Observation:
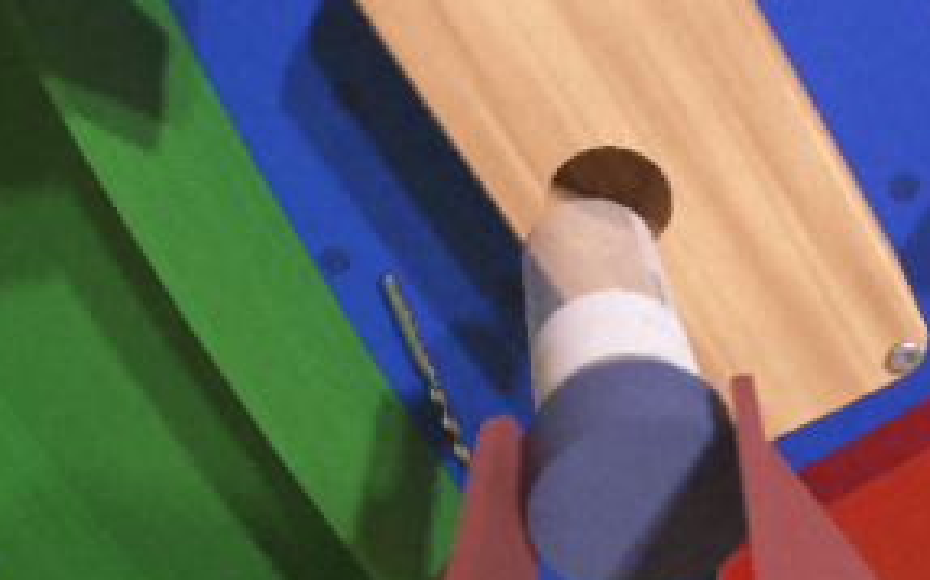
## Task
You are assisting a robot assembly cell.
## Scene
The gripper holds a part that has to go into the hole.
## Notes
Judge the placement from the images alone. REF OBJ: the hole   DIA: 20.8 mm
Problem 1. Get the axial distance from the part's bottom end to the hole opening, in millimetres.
30.7 mm

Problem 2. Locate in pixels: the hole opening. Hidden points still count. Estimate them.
(609, 204)

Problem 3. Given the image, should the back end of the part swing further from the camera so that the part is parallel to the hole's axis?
yes

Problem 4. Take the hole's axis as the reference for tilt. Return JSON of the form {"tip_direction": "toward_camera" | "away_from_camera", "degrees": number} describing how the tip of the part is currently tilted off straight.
{"tip_direction": "away_from_camera", "degrees": 4}

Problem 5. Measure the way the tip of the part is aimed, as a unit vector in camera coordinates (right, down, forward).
[-0.13, -0.29, 0.95]

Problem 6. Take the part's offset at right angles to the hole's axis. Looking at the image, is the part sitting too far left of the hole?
Yes

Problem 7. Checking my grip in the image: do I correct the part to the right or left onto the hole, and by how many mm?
Right, 2.8 mm

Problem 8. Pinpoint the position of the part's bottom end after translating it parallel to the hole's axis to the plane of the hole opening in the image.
(594, 161)

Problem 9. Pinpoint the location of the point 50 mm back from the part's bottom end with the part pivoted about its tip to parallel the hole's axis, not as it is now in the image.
(574, 503)

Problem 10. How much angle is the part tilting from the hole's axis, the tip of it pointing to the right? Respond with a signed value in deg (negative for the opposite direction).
-7

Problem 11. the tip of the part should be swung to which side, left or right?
right

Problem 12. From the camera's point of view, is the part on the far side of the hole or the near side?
The near side

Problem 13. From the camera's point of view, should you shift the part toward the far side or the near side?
The far side

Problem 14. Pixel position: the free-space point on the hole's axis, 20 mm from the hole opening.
(607, 265)

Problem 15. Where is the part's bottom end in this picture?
(588, 256)

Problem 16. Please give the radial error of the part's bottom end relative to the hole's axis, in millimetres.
8.0 mm
